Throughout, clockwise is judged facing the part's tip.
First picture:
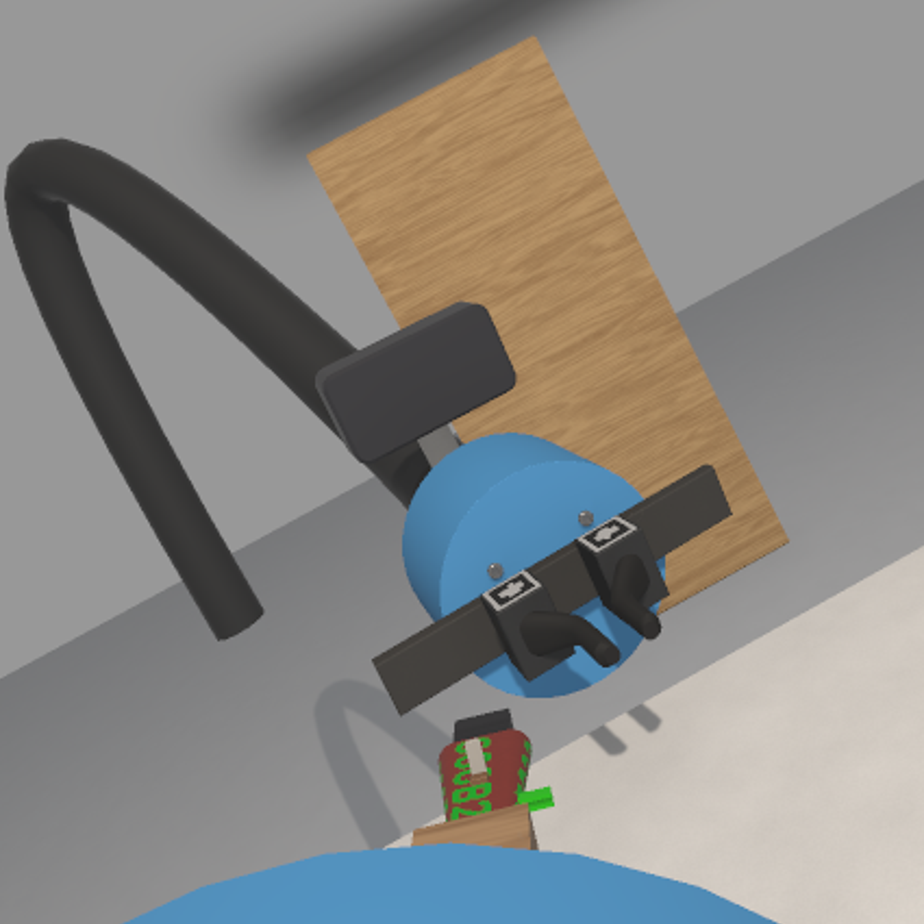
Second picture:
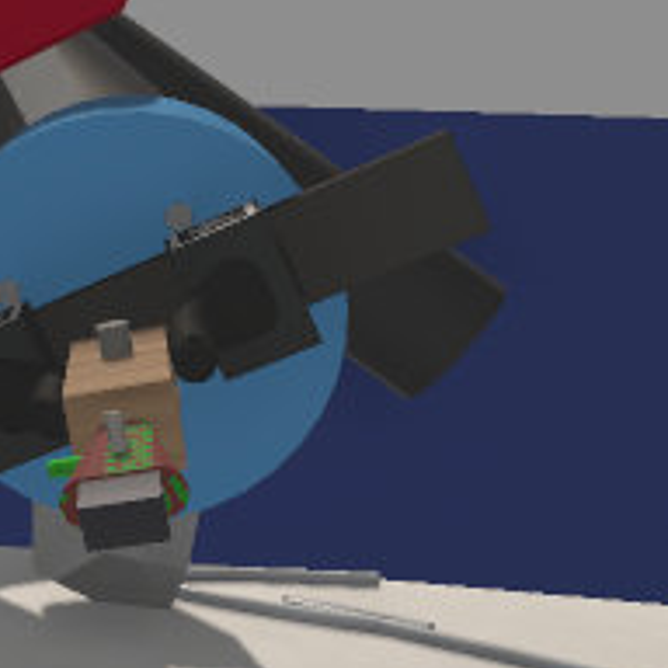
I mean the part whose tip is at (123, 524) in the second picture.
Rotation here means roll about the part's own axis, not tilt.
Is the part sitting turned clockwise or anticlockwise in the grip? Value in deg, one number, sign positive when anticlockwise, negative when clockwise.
-13
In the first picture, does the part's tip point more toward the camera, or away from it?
away
